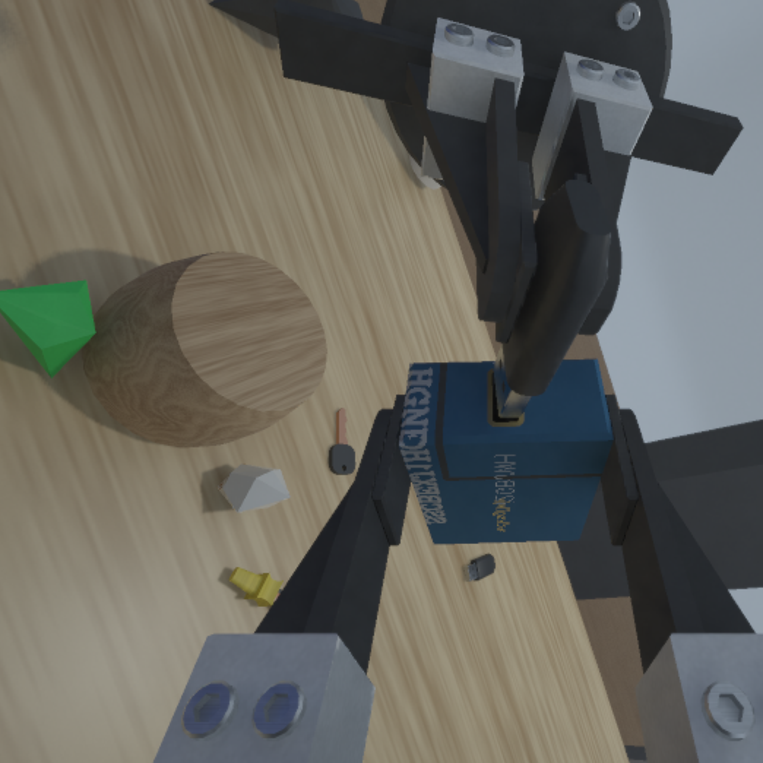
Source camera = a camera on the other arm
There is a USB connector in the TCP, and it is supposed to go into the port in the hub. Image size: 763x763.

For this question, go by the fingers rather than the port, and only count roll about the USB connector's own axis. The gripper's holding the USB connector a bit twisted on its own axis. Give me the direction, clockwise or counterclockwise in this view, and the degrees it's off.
Counterclockwise, 5°
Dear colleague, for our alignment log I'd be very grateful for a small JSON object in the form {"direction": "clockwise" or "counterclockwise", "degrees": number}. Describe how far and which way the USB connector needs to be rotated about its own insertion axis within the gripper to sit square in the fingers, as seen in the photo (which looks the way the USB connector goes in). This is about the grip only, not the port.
{"direction": "clockwise", "degrees": 5}
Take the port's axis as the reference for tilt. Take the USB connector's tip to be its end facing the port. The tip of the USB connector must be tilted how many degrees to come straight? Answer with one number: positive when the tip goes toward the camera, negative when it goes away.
+3°
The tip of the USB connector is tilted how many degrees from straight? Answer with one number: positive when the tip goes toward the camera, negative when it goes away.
-3°
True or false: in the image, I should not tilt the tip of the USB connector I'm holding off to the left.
True
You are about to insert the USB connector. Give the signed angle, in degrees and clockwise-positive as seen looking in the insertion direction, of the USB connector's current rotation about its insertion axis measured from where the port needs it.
-5°
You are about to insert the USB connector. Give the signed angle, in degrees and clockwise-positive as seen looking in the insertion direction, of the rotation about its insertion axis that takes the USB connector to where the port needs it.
+5°
